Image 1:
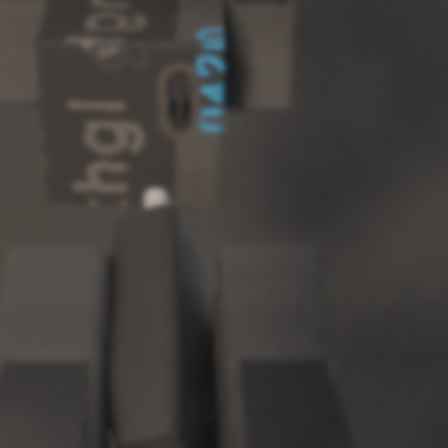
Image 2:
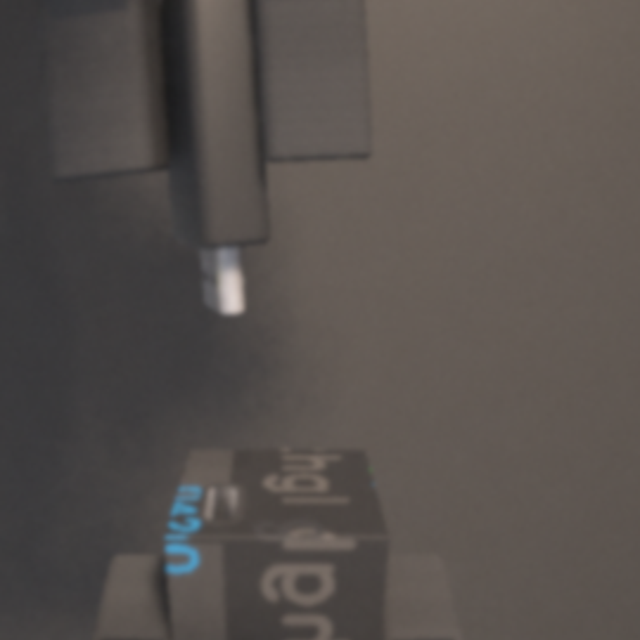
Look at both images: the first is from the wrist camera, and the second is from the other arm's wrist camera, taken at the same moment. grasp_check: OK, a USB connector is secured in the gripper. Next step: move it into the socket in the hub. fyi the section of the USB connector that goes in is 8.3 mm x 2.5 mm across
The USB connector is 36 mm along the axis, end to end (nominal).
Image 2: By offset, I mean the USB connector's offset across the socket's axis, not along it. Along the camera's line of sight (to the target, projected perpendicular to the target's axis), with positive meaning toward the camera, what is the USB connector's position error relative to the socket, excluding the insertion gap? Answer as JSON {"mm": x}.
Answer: {"mm": -1}
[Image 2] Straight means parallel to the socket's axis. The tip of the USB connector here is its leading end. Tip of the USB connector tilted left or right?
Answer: Right
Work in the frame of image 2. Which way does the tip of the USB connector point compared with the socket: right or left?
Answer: Right
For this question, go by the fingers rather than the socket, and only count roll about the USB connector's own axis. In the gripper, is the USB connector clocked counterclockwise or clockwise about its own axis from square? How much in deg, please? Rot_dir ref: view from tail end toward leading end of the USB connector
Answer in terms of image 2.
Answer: 20° counterclockwise
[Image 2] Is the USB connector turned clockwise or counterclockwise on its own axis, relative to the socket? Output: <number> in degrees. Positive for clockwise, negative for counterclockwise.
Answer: -20
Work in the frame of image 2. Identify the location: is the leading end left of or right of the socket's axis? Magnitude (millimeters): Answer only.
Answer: 1 mm right
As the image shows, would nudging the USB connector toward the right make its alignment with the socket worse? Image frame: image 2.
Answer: Yes
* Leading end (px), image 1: [165, 216]
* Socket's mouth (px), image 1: [179, 101]
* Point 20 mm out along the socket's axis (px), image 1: [172, 198]
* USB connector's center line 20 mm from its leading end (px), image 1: [166, 347]
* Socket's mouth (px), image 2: [221, 503]
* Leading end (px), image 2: [224, 308]
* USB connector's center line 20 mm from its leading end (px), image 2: [209, 114]
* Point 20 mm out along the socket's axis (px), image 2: [216, 324]
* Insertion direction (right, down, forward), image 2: [0.00, 0.91, 0.42]
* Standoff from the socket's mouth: 21 mm
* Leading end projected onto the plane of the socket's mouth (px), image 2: [228, 498]
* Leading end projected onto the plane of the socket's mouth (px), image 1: [174, 110]
